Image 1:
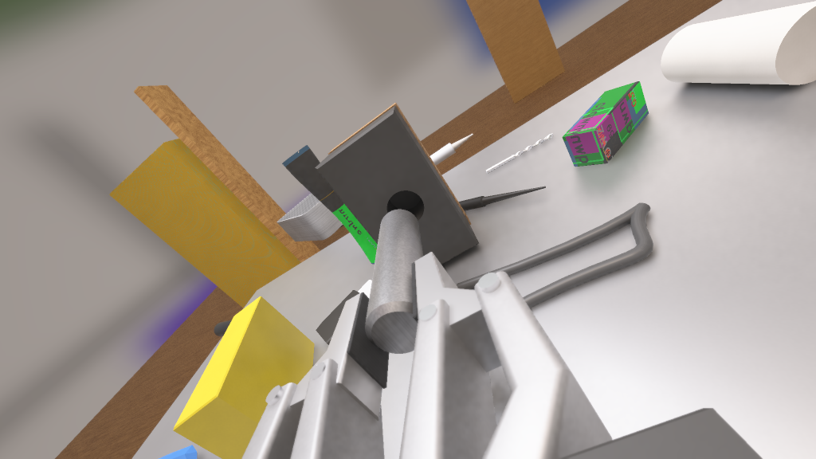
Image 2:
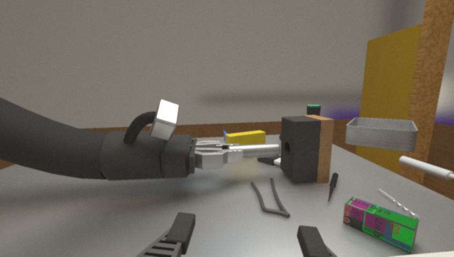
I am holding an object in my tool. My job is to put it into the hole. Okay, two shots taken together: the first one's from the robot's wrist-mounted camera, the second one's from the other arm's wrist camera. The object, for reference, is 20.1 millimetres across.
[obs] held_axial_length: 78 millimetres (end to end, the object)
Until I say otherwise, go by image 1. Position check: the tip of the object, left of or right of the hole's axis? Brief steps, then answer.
Tip at (399, 225), hole at (405, 208)
Gap along the axis ≈ 11.6 mm
Pushed straight in, it lands at (399, 217)
Its miss has a component of 5.9 px left
Scale that way ≈ 1.8 px/mm
Offset = 5.9 / 1.8 = 3.3 mm
Final answer: Left
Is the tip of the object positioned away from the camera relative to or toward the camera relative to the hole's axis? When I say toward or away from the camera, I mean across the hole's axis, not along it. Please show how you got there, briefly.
Image 1: tip at (399, 225), hole at (405, 208)
Image 2: tip at (278, 149), hole at (287, 148)
Let g be the gap along the axis, d the offset away from image 1's camera, and s the offset to the right in image 1
s ≈ -3.3 mm
In image 1 it looks 9.0 mm out along the axis: 0.36 g + 0.93 d + 0.03 s = 9.0
In image 2 it looks 13.1 mm out along the axis: 0.93 g + 0.3 d - 0.24 s = 13.1
Solving: g = 11.5 mm, d = 5.3 mm
Final answer: Away
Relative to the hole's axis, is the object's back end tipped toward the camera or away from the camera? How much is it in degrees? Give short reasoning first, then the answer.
If it were straight, the object would be seen about 25° from end-on
It's seen about 24° from end-on
Its back end leans 25 - 24 = 1° toward the camera, so its tip points away from the camera
Final answer: Toward, 1°
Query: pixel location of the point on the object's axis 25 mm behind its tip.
(399, 248)
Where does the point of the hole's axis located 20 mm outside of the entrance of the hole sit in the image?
(406, 223)
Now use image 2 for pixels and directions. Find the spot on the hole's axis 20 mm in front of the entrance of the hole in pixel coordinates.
(274, 149)
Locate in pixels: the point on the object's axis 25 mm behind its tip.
(262, 150)
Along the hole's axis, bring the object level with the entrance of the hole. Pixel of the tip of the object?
(285, 149)
